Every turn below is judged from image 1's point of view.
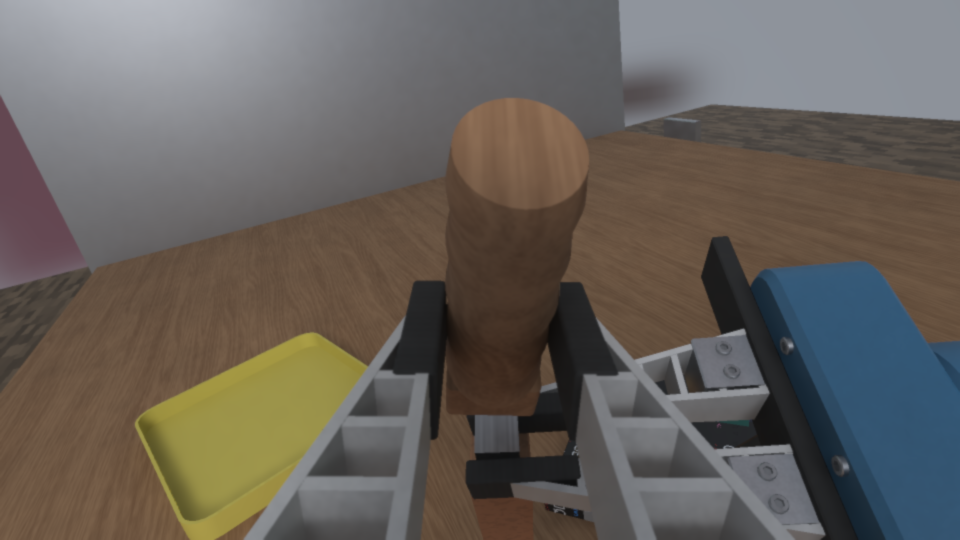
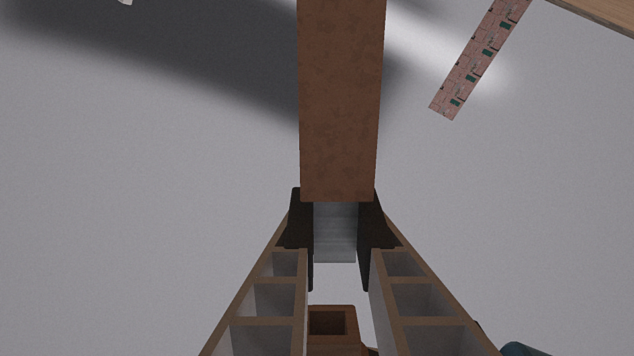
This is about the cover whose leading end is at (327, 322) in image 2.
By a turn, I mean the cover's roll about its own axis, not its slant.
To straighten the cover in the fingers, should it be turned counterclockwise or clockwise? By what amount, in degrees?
0°

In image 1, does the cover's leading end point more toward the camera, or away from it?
away
